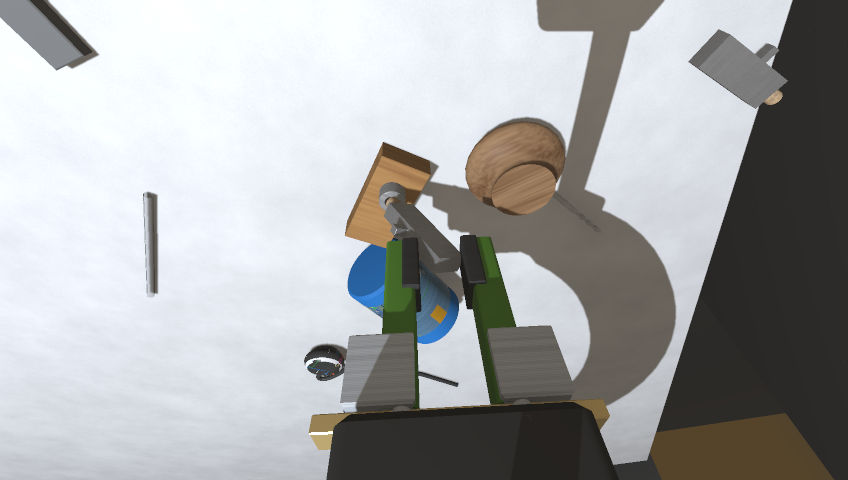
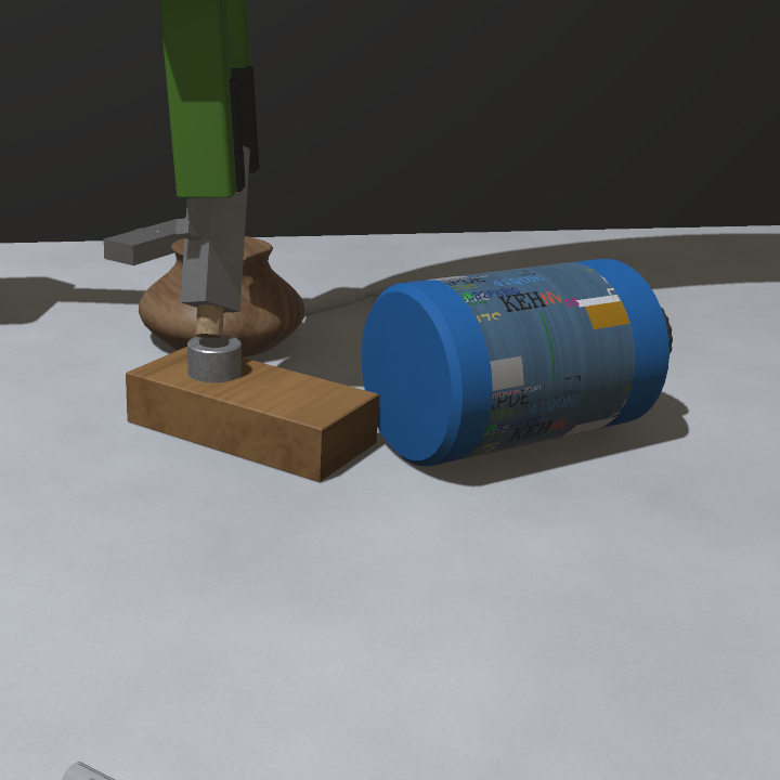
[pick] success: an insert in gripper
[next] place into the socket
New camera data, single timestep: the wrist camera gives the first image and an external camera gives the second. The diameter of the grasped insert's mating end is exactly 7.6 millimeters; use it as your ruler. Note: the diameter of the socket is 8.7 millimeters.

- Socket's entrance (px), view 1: (392, 202)
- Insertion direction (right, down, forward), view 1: [-0.05, -0.70, 0.71]

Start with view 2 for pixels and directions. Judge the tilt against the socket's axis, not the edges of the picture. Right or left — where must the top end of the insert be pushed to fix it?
It must be pushed to the left.

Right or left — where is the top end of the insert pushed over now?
It is pushed over to the right.
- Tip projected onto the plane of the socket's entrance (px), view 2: (208, 342)

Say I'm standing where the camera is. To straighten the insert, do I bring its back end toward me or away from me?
Toward
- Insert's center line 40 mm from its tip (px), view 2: (217, 200)
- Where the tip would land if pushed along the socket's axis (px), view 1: (391, 200)

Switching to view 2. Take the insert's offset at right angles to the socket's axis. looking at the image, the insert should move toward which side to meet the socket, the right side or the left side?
the right side

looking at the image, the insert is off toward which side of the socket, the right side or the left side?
the left side
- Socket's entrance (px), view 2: (214, 342)

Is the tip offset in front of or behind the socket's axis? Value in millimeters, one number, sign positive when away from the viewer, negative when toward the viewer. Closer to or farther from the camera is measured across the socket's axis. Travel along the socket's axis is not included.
+0.3
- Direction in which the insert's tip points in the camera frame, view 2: [-0.04, 0.99, -0.12]
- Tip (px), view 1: (391, 202)
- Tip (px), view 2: (208, 336)
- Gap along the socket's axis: 1.9 mm
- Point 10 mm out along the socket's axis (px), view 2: (214, 309)
